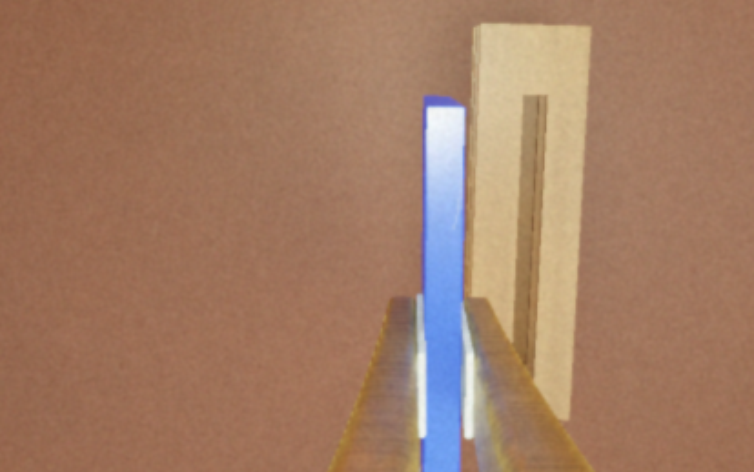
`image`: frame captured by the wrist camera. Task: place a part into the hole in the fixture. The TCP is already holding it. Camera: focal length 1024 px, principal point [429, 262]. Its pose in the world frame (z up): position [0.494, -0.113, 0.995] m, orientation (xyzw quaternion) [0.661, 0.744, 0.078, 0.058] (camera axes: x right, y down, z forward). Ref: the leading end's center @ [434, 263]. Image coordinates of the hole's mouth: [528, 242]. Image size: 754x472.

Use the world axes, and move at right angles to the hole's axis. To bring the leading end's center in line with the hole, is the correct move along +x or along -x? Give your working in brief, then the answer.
Move right ≈ 23.1 mm, along [-0.12, 0.99, 0.00]
Move down in the image ≈ 0.9 mm, along [0.99, 0.12, 0.00]
x: 23.1 × -0.12 + 0.9 × 0.99 = -1.9 mm
=> -x

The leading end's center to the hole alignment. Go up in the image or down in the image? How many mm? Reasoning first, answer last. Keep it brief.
Leading end at [434, 263], hole at [528, 242]
Gap along the axis ≈ 30.3 mm
Pushed straight in, it lands at [431, 239]
Its miss has a component of 3.8 px up in the image
Scale that way ≈ 4.14 px/mm
Offset = 3.8 / 4.14 = 0.9 mm
=> 0.9 mm down

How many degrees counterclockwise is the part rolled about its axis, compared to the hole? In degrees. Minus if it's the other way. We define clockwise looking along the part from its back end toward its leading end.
1

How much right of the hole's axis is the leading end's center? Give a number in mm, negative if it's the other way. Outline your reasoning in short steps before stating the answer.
Leading end at [434, 263], hole at [528, 242]
Gap along the axis ≈ 30.3 mm
Pushed straight in, it lands at [431, 239]
Its miss has a component of 96.9 px left
Scale that way ≈ 4.19 px/mm
Offset = 96.9 / 4.19 = 23.1 mm
=> -23.1

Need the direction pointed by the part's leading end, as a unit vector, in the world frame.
[0.01, 0.01, -1.00]

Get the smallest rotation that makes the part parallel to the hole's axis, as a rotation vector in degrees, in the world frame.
[0, 1, 0]

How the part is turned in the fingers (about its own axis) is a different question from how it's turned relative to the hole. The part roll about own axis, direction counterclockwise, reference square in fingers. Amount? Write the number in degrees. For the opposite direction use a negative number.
0

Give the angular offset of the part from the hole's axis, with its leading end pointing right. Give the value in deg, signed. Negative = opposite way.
0

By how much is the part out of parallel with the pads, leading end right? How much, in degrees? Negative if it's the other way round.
0

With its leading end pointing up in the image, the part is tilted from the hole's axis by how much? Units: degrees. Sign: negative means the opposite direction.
-1
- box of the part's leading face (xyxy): [420, 95, 449, 422]
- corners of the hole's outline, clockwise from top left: [523, 94], [547, 95], [533, 383], [510, 382]
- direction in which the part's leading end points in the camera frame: [-0.01, -0.18, 0.98]
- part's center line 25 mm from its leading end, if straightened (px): [437, 290]
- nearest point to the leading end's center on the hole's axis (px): [544, 267]
